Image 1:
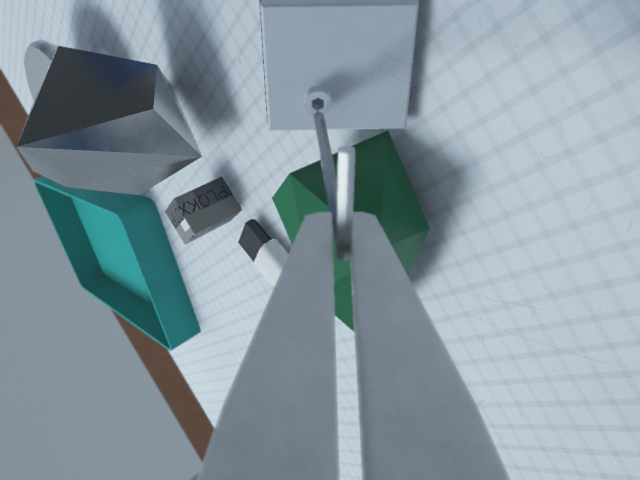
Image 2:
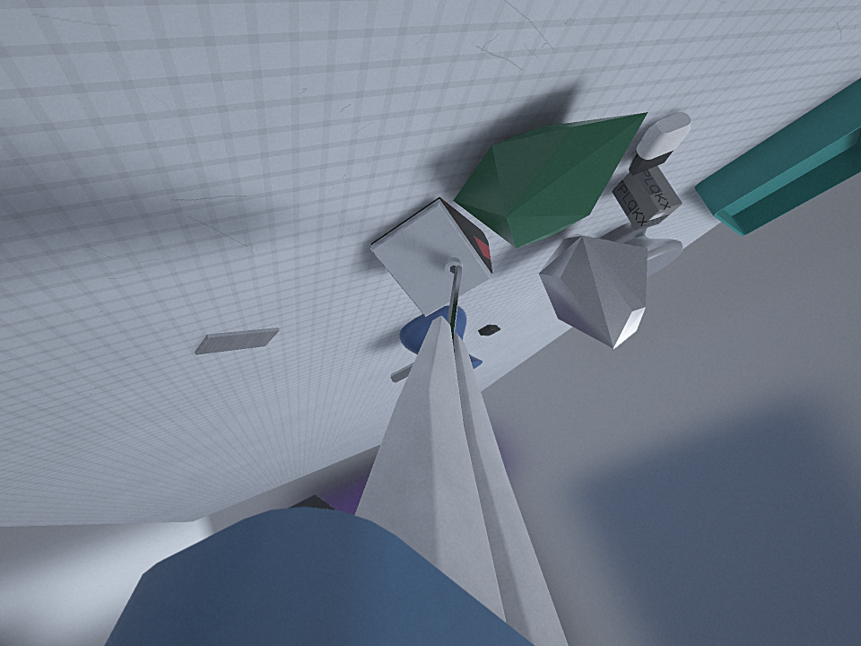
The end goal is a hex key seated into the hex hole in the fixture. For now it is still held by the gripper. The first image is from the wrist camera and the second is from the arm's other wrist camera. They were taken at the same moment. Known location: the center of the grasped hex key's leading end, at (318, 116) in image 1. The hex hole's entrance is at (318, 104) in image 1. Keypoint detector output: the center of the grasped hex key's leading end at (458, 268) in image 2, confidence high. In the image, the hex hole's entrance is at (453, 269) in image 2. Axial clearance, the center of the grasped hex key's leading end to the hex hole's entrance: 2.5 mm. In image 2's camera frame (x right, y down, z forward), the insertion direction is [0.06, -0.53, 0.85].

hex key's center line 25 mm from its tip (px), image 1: (325, 151)
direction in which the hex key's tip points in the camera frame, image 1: [-0.08, -0.59, 0.80]
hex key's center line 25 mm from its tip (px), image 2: (455, 291)
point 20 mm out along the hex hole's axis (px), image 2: (453, 287)
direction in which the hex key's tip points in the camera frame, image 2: [0.11, -0.51, 0.85]
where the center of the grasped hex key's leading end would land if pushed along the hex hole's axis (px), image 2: (458, 266)
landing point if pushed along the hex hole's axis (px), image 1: (318, 112)
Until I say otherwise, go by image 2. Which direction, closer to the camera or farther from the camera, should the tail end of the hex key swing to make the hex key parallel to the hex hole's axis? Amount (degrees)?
1° farther
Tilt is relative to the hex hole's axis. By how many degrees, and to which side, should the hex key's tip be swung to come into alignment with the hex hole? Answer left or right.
3 degrees, left
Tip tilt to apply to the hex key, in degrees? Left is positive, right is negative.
+3°
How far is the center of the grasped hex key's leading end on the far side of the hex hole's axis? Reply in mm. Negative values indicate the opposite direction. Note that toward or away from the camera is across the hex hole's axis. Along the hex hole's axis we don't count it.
-1.7
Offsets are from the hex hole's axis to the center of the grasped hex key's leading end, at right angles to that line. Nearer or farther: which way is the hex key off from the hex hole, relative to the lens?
Nearer
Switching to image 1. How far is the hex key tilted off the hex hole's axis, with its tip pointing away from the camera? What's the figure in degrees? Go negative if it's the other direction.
2
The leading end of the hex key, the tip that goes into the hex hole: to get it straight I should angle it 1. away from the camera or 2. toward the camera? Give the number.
2
